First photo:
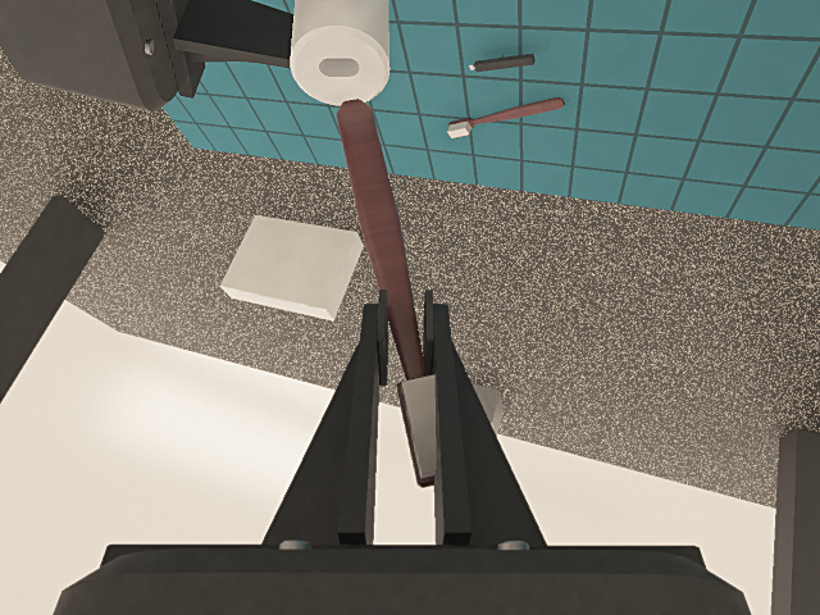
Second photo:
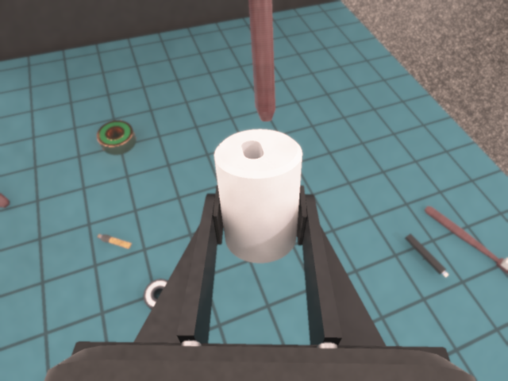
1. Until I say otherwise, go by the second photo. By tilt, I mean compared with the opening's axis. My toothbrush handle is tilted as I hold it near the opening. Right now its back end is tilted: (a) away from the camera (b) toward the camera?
a
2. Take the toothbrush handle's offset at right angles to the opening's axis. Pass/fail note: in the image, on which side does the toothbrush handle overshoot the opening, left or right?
Right
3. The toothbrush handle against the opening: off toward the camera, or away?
away
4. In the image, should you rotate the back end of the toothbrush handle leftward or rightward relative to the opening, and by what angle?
Rightward, 2°
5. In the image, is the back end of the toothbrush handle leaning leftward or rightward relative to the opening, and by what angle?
Leftward, 2°
